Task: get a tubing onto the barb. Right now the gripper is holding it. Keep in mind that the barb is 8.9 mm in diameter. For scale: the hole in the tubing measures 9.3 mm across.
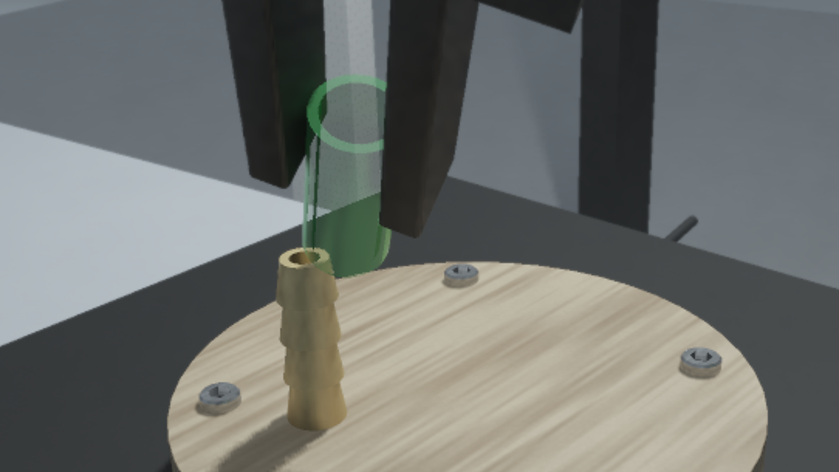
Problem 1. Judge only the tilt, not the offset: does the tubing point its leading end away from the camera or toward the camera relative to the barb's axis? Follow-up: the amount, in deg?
away, 33°

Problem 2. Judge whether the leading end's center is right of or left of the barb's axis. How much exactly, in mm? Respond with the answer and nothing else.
right, 5.9 mm

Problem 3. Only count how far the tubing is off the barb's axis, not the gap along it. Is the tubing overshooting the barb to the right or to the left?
right

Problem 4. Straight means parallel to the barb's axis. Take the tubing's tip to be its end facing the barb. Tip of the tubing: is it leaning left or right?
Left.

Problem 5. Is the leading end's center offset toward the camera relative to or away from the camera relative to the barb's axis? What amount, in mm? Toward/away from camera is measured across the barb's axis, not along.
toward, 3.0 mm

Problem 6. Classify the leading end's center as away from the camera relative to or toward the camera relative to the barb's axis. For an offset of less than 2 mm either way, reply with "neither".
toward

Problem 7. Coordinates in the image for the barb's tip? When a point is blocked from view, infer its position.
(304, 257)

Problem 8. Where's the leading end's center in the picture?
(345, 241)

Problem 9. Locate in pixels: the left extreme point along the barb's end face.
(279, 259)

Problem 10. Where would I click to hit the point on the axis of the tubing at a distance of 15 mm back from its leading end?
(352, 175)

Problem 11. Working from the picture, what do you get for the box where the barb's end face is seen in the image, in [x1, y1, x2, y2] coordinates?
[279, 247, 328, 268]

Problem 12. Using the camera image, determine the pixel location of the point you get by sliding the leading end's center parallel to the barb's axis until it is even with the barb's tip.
(347, 263)
